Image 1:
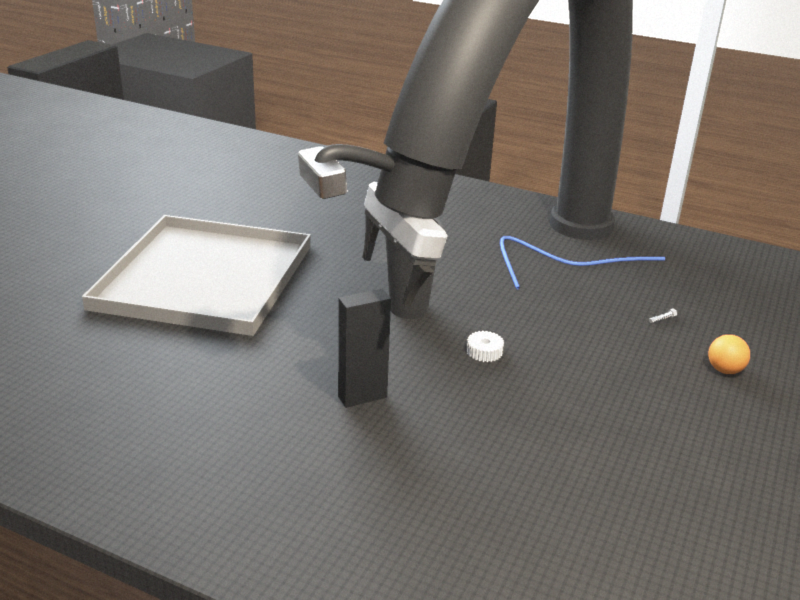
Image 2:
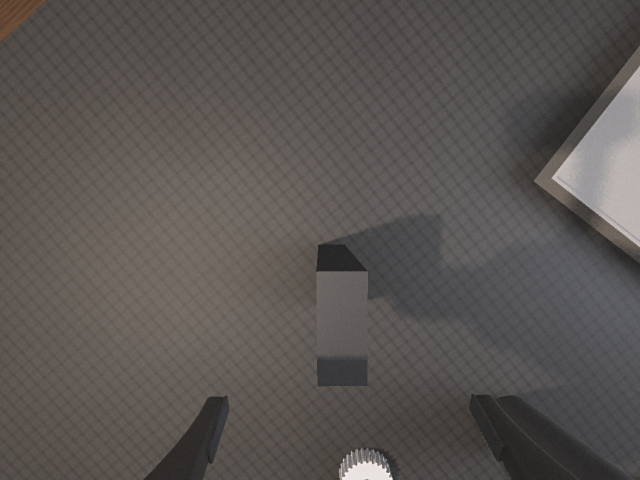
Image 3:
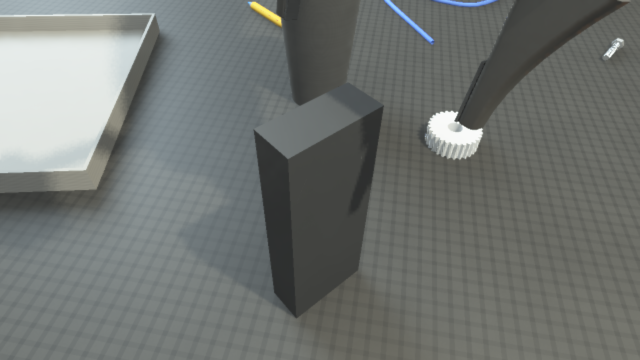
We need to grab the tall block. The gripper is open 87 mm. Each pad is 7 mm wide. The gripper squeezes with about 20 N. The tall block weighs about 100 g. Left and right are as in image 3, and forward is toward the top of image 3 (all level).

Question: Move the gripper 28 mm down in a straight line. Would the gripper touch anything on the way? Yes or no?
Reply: No
